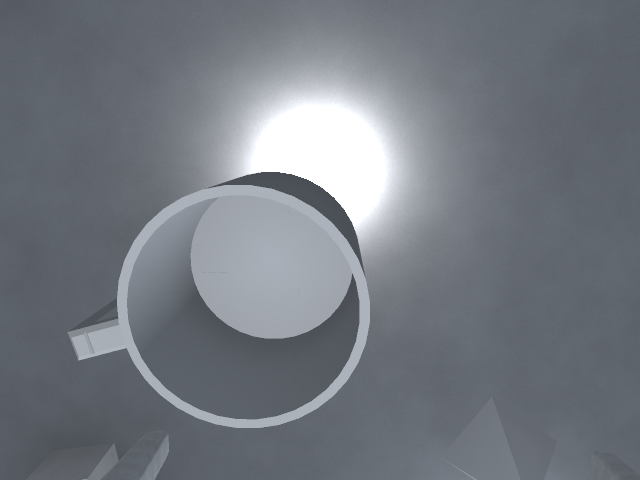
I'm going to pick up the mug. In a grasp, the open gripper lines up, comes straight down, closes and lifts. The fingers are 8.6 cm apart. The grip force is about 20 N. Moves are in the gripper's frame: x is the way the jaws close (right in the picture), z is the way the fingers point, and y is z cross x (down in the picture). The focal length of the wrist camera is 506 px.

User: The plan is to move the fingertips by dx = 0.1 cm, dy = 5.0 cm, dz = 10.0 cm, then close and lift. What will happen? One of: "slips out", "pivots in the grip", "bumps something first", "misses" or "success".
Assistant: misses

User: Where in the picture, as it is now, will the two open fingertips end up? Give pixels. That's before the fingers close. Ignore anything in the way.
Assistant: (252, 412) and (458, 421)
